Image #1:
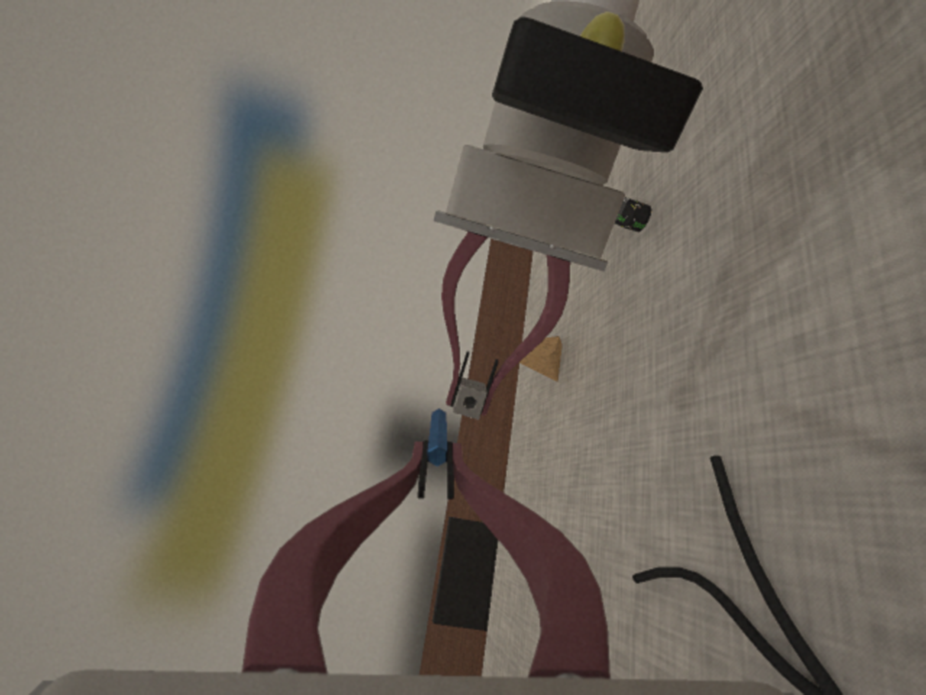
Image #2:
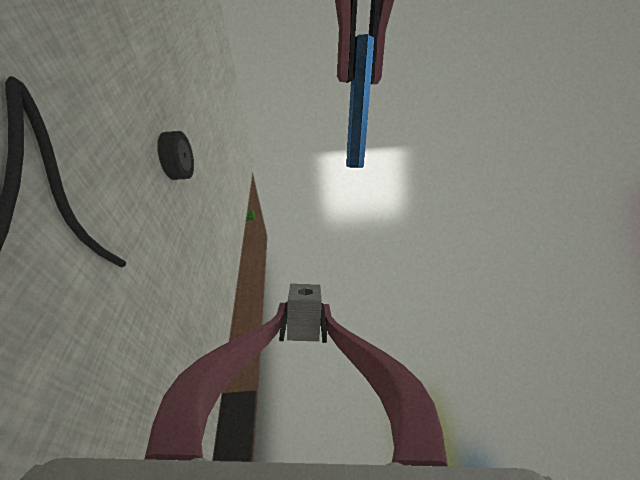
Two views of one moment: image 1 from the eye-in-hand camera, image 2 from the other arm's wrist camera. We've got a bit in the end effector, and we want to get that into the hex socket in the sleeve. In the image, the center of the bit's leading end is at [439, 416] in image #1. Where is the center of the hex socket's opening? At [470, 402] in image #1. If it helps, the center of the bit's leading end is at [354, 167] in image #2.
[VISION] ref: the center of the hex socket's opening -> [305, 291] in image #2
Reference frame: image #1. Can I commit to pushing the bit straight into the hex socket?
No. Turn the bit 15° clockwise, as seen from its back end. Shift the bit 16.2 mm right and 12.6 mm to the far side. Then guide it straight in.
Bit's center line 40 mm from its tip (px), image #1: [437, 448]
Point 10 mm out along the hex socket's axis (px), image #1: [470, 407]
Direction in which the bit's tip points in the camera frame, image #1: [-0.02, -0.14, 0.99]
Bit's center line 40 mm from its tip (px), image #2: [362, 60]
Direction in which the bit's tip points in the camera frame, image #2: [-0.03, 0.95, 0.32]
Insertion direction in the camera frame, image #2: [-0.05, 0.96, 0.29]
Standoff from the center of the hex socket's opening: 63.3 mm
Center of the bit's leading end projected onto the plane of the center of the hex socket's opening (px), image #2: [343, 299]
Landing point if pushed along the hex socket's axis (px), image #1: [443, 382]
